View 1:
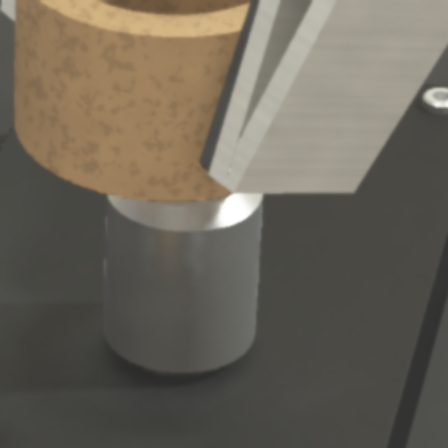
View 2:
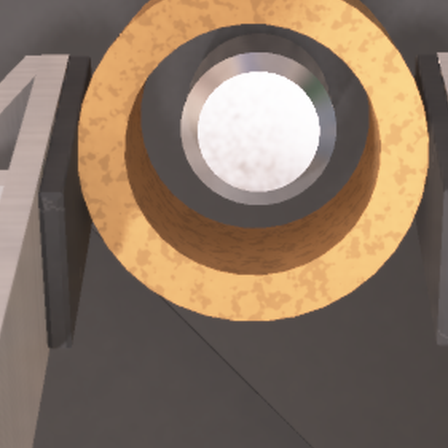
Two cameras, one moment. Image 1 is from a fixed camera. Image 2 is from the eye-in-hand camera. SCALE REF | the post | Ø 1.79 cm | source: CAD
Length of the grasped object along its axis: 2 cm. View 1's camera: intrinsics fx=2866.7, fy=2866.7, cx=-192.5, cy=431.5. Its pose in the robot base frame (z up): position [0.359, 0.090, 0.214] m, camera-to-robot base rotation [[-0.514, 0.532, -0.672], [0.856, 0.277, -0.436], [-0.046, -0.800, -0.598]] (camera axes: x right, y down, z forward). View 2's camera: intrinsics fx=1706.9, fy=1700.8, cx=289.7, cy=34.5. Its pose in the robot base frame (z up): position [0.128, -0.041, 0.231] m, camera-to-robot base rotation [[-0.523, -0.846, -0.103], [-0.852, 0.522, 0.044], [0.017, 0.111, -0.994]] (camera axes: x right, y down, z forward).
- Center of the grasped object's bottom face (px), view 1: (166, 121)
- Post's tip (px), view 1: (185, 174)
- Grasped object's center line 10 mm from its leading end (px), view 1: (169, 43)
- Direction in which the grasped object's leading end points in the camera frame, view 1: [0.04, 0.80, 0.60]
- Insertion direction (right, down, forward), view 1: [0.05, 0.80, 0.60]
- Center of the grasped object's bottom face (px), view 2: (255, 116)
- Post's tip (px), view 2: (258, 132)
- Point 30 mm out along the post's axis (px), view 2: (258, 184)
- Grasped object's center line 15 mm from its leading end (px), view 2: (253, 140)
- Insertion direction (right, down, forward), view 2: [-0.02, -0.11, 0.99]
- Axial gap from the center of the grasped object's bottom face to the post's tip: 8.2 mm
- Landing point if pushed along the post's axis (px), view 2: (255, 105)
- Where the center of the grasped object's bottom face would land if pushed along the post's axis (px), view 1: (164, 183)
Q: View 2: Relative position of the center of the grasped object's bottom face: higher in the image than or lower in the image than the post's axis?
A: Higher
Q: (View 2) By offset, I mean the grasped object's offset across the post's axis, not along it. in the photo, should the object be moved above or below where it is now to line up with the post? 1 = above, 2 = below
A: 2
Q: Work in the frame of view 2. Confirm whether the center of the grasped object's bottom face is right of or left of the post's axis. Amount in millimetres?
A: 0.4 mm left
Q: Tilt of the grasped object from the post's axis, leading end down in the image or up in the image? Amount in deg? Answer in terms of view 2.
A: 0°
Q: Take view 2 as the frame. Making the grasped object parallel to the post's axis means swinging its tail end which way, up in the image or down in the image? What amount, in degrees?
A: 0°
